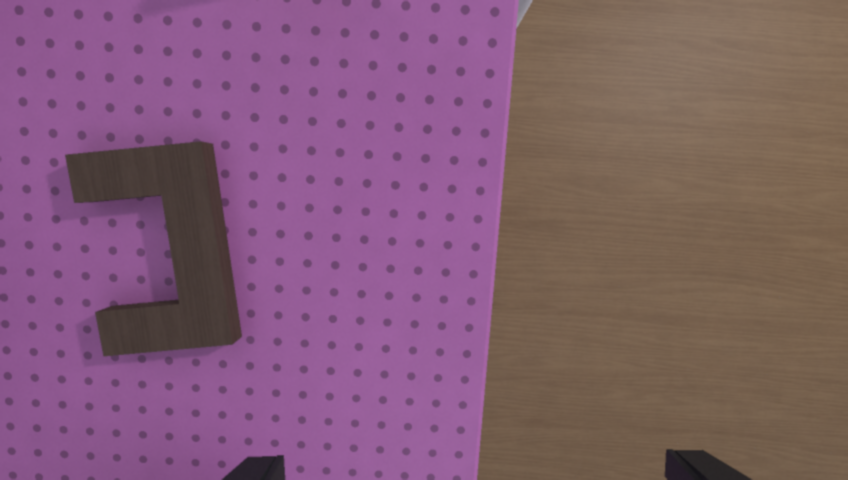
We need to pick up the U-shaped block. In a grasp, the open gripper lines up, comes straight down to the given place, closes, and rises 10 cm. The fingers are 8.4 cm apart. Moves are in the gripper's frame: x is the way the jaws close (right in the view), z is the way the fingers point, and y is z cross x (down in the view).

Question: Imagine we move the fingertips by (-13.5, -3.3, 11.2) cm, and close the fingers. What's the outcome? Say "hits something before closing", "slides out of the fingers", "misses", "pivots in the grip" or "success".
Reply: success
